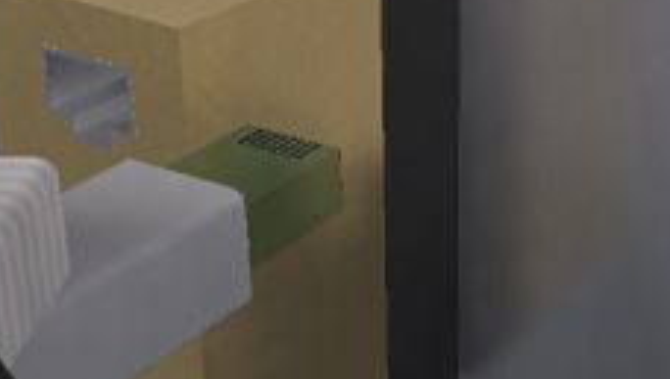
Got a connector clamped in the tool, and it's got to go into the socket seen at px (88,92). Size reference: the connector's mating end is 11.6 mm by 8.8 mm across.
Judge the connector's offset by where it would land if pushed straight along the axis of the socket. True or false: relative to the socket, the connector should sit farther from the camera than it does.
True

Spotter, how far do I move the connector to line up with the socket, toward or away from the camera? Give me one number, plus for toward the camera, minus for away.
-25 mm

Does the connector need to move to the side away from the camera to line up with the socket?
Yes

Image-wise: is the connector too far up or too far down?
Too far down

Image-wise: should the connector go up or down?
Up

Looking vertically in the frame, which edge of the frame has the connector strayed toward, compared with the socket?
The bottom edge
